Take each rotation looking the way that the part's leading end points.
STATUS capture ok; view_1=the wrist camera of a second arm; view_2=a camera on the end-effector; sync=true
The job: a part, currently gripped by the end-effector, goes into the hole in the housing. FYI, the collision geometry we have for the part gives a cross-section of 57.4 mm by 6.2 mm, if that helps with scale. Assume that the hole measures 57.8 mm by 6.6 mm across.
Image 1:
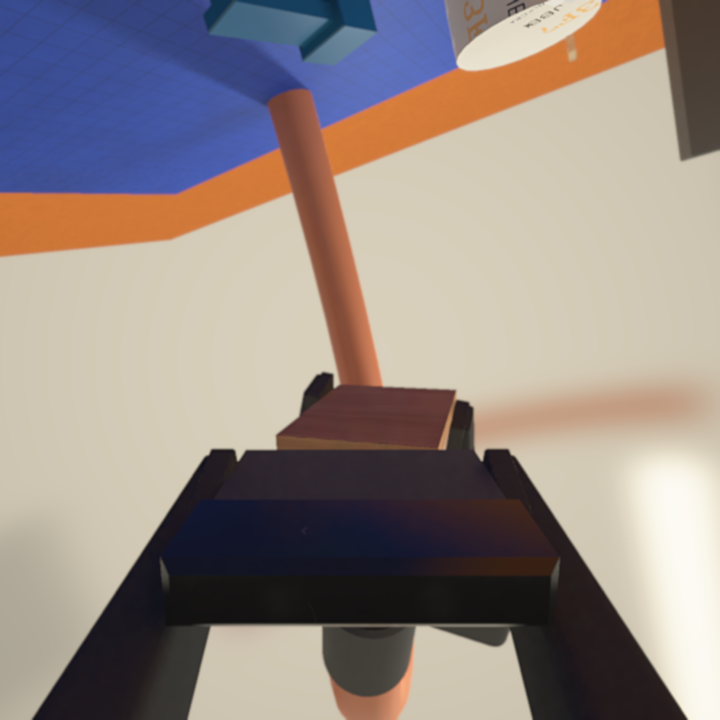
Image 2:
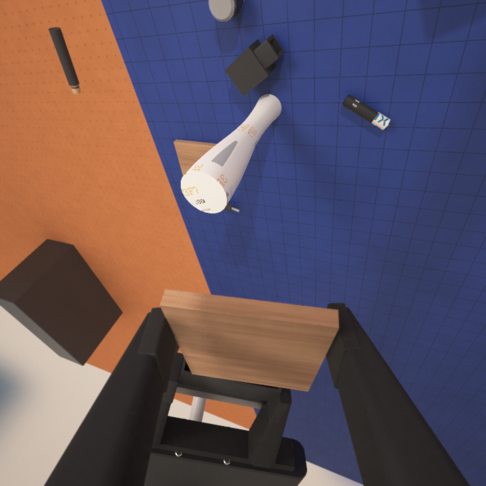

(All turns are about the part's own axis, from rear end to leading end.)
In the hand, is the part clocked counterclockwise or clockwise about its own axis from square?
Clockwise
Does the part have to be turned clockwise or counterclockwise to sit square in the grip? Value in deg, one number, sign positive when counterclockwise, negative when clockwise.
9
